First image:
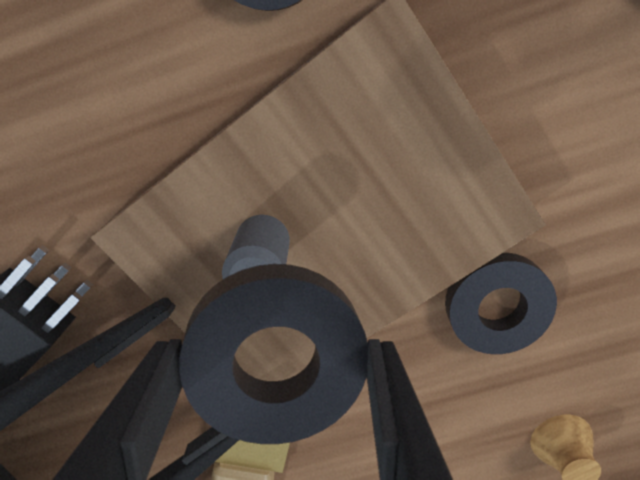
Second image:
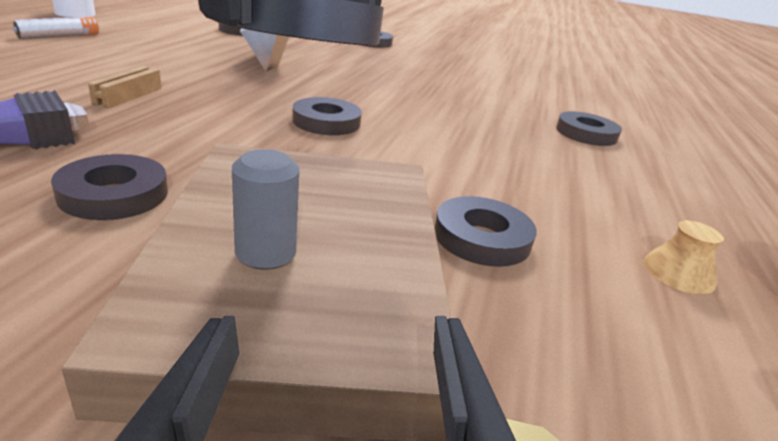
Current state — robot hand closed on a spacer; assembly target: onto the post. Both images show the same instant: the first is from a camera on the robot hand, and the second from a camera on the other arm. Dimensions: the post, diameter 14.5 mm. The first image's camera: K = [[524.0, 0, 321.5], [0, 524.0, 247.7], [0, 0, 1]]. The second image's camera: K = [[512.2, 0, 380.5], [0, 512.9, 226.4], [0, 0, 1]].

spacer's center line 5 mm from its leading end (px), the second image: (300, 5)

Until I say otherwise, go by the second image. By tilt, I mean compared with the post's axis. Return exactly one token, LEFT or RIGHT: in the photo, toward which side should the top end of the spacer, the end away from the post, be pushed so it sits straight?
LEFT

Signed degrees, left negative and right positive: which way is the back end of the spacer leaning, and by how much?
+3°

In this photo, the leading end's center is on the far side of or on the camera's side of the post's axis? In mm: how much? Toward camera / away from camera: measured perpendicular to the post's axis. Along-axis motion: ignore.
far side, 4 mm

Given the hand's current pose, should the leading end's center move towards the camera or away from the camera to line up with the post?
towards
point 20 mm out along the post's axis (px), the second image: (266, 65)

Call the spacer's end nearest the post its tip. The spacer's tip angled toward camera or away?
toward

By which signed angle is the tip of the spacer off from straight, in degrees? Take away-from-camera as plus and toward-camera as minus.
-8°
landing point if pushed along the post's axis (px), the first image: (284, 283)
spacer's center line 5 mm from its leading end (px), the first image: (276, 359)
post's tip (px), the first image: (252, 278)
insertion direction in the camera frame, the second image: [-0.12, 0.85, 0.52]
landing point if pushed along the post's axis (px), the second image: (294, 152)
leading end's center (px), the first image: (274, 345)
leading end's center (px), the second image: (298, 32)
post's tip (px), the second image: (266, 159)
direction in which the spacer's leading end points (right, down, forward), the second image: [-0.15, 0.91, 0.39]
